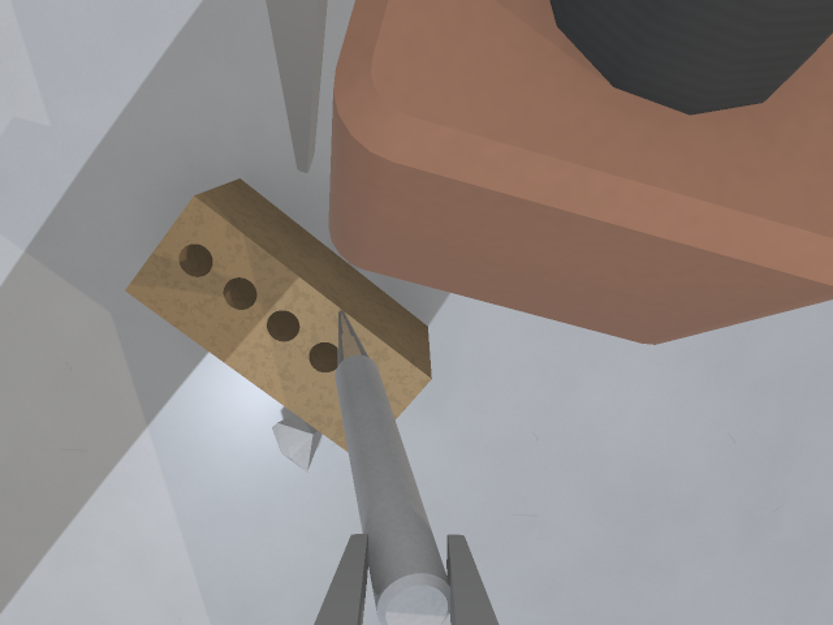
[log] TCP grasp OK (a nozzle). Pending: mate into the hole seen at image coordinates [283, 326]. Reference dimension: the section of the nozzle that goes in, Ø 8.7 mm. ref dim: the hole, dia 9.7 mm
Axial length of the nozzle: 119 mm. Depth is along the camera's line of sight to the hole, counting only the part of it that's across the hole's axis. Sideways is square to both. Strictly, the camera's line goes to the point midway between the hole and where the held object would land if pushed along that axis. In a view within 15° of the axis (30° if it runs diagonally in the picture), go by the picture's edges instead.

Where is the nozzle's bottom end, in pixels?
[341, 313]
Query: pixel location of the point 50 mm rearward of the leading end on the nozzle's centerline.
[359, 385]
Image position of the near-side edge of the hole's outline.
[289, 312]
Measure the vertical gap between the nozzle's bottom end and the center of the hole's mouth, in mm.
0 mm
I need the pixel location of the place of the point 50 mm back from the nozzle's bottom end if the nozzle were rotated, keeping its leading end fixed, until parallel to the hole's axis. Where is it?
[318, 377]
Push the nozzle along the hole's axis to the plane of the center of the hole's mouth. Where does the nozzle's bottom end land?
[341, 313]
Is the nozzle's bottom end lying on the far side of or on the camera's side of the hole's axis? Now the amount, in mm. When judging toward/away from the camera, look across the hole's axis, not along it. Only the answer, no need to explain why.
Camera's side, 11 mm
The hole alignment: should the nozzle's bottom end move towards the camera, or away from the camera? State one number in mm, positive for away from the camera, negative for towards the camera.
11
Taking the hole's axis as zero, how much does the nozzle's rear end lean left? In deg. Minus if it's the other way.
-10
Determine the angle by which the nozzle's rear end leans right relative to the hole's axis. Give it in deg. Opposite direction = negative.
10
